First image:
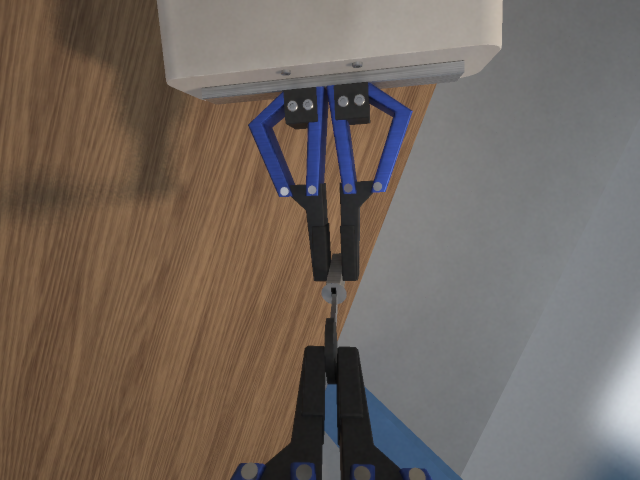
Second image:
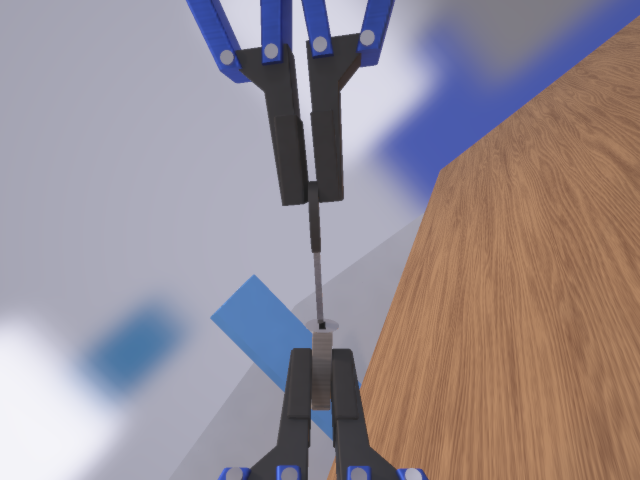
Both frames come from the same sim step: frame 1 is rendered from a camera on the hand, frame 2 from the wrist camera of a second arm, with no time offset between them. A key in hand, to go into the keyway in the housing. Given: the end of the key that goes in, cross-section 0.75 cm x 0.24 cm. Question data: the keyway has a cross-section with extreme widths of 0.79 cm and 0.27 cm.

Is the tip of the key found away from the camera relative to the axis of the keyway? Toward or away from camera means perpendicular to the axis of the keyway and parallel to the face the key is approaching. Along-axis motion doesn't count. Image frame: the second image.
yes
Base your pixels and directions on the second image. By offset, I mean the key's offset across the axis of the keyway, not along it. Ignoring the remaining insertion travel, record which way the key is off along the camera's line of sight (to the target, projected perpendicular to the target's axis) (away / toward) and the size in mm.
Away, 2 mm
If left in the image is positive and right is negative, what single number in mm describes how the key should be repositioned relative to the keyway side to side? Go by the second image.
-1 mm
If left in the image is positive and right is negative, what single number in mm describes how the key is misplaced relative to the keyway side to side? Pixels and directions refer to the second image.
+1 mm
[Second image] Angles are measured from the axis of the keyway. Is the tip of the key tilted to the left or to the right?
The tip is tilted to the right.
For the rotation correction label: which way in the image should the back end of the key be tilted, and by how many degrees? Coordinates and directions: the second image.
Right, 4.0°
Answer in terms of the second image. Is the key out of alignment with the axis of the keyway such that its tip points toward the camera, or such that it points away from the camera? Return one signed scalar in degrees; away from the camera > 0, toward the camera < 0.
+4.9
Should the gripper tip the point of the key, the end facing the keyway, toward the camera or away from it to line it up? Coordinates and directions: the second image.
Toward the camera
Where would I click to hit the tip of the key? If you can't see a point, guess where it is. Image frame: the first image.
(335, 297)
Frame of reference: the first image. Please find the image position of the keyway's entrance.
(334, 293)
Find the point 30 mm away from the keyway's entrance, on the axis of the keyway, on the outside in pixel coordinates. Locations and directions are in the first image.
(327, 331)
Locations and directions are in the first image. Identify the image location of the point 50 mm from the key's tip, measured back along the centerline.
(330, 361)
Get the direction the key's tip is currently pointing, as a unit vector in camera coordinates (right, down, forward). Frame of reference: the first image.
[0.07, -0.37, 0.93]
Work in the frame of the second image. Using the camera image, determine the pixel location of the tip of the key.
(320, 321)
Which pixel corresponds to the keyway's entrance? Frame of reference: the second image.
(322, 325)
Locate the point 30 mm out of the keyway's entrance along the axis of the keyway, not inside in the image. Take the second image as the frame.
(323, 252)
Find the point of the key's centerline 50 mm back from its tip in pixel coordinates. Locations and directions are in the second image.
(313, 199)
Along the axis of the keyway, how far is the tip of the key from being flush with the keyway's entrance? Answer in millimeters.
1 mm
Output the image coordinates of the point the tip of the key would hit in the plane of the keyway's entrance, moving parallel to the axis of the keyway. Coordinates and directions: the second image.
(320, 323)
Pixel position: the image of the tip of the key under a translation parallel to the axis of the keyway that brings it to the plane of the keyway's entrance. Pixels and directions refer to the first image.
(335, 296)
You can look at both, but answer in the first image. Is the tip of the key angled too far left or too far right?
Too far left
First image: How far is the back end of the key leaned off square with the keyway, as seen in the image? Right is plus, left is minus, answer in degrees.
2.9°
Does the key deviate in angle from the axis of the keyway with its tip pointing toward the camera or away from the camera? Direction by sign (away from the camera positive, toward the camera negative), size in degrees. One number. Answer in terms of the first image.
+5.5
